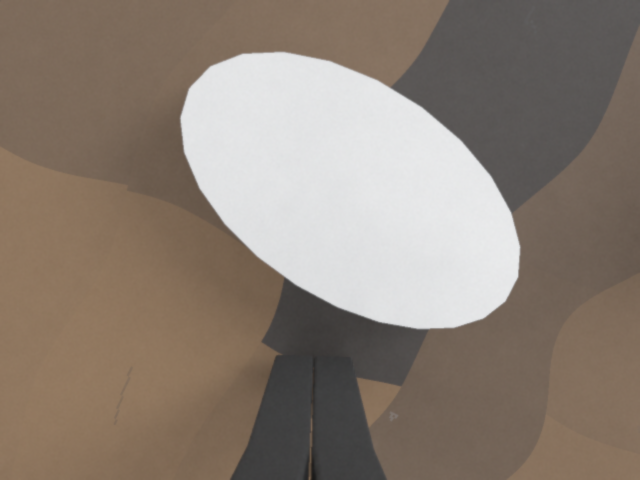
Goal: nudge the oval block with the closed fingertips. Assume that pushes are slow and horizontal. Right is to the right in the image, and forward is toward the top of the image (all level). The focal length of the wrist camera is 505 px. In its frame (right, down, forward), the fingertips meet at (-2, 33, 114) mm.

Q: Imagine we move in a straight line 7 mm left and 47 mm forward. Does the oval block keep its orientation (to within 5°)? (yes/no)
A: no
